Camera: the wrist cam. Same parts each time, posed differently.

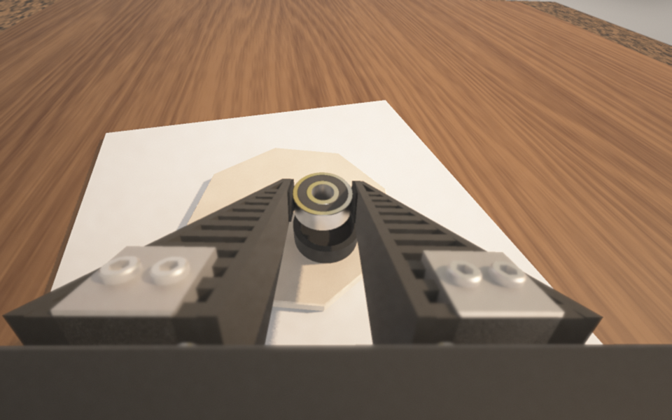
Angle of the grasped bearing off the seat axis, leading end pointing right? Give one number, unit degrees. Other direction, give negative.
+0.2
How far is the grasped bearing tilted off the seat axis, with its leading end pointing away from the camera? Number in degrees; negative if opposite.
0.0
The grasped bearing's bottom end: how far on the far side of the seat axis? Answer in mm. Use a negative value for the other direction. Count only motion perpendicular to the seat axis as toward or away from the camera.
-1.1
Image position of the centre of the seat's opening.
[326, 222]

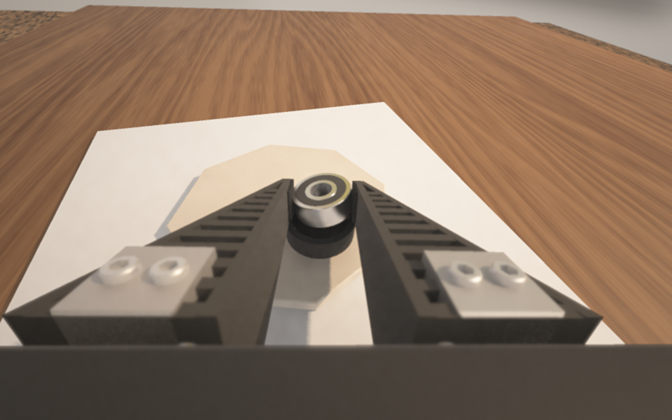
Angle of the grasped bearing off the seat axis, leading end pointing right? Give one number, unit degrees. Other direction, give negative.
+10.4
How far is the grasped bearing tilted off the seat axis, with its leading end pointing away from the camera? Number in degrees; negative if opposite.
-5.3
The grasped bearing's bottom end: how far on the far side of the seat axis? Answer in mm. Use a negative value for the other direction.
+1.3
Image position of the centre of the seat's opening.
[320, 215]

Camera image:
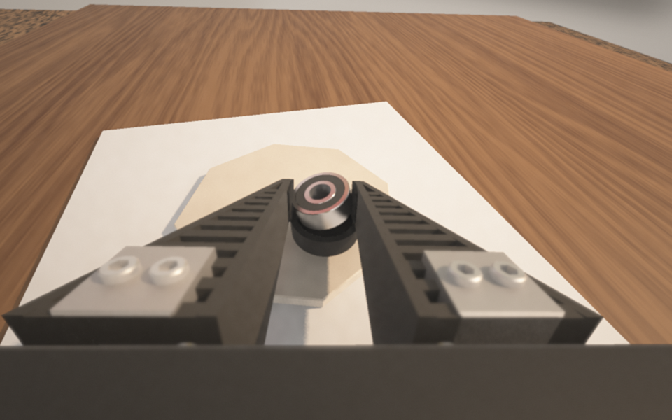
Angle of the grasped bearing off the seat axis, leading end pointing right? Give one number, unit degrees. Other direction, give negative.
+15.1
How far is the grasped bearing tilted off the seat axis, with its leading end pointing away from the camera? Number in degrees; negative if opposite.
+1.0
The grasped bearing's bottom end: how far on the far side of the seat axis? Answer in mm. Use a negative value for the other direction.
0.0
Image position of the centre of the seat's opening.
[325, 213]

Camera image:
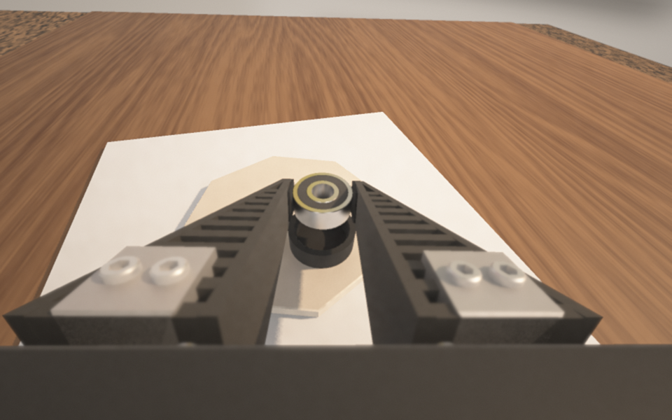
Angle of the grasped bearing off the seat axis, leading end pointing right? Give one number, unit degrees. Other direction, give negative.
+0.1
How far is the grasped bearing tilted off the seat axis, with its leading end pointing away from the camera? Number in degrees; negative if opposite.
0.0
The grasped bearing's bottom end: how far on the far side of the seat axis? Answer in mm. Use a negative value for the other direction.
+0.3
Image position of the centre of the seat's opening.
[322, 227]

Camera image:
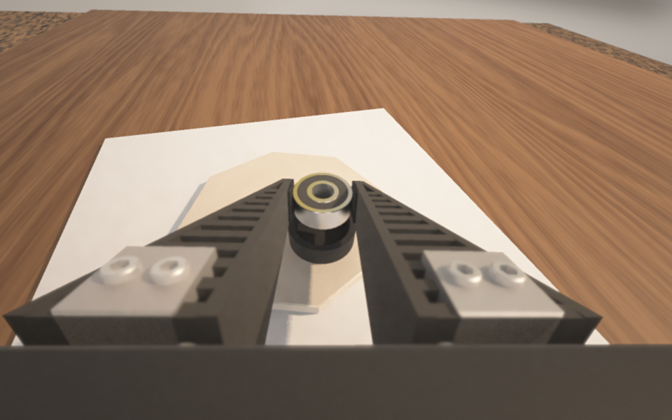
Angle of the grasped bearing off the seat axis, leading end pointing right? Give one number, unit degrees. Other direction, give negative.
0.0
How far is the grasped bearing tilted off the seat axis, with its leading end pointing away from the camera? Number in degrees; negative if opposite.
0.0
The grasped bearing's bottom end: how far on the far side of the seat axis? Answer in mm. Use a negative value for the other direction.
0.0
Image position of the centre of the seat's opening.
[322, 222]

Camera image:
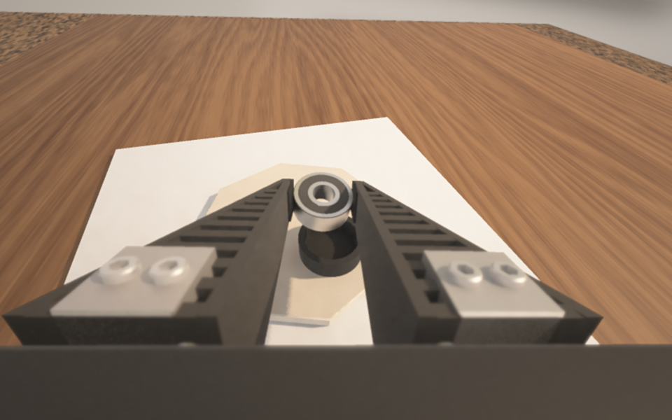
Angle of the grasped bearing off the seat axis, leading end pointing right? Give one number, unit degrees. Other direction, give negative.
-5.4
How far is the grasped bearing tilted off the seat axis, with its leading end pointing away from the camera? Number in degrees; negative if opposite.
+6.5
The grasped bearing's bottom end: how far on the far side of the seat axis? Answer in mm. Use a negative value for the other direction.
+2.9
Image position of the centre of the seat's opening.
[331, 236]

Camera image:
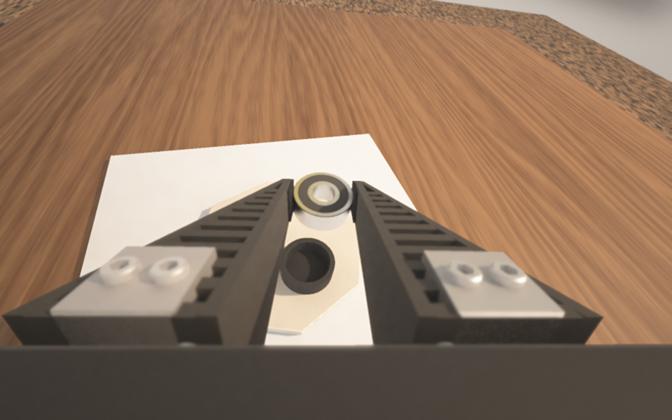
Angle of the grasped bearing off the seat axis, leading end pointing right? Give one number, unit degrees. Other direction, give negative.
+0.3
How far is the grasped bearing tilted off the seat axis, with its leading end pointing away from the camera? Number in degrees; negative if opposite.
+0.4
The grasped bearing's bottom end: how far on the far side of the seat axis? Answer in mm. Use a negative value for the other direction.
+1.1
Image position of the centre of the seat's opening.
[307, 260]

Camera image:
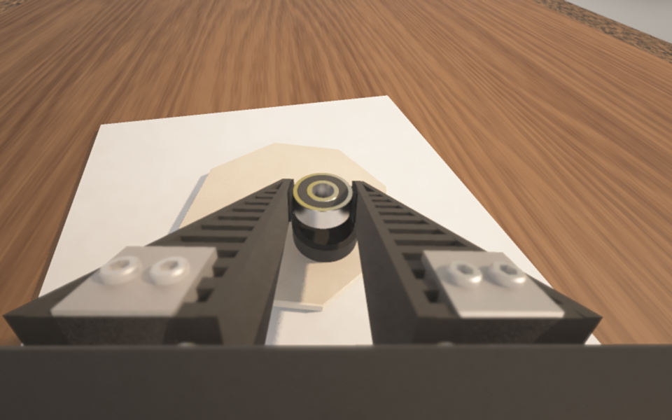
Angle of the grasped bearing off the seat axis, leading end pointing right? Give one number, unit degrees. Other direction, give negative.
+0.8
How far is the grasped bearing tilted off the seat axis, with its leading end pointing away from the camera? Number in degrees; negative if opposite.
-6.5
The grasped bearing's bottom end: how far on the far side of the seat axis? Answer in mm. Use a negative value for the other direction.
0.0
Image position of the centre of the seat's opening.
[326, 220]
